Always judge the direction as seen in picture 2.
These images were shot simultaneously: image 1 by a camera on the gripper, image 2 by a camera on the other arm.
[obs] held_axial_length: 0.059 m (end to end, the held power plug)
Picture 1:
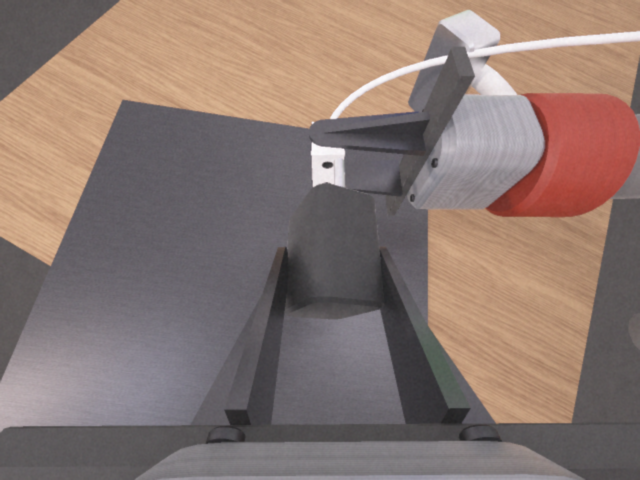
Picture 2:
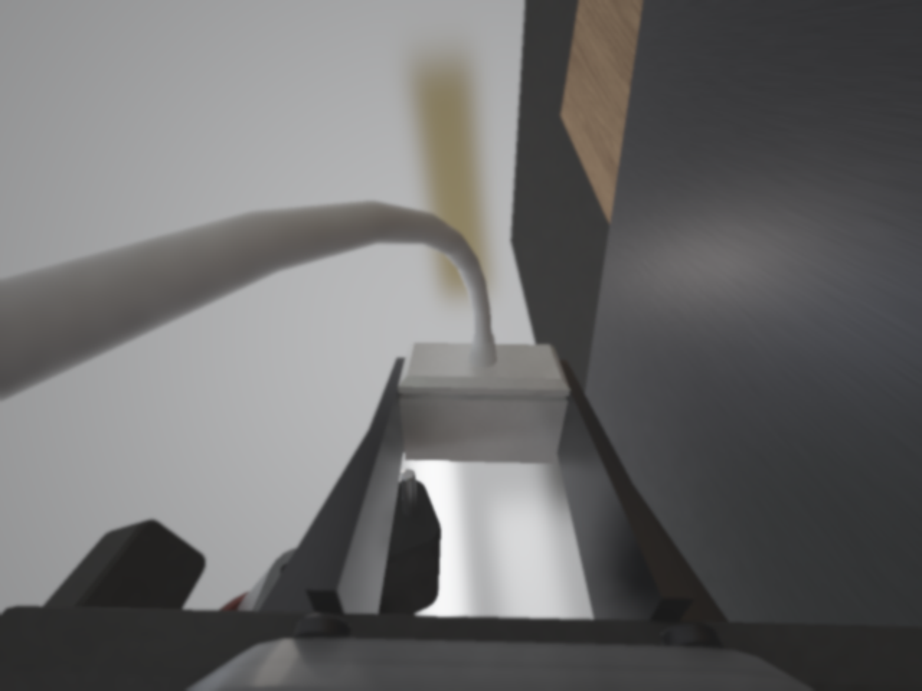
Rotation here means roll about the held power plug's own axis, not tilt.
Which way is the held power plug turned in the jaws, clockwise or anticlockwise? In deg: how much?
24° anticlockwise
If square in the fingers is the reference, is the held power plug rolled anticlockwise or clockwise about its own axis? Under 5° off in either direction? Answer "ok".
anticlockwise
